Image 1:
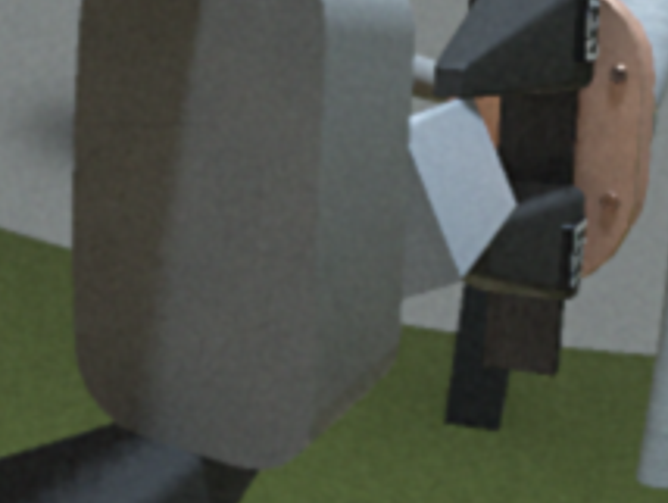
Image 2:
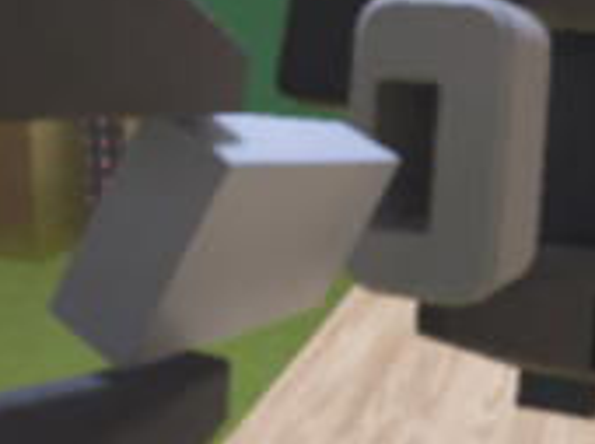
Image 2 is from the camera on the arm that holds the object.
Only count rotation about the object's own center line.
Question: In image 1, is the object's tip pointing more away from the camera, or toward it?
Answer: toward
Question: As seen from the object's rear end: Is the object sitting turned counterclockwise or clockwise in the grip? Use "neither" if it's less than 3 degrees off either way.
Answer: clockwise
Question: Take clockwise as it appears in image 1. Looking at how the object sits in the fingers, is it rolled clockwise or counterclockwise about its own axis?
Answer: counterclockwise
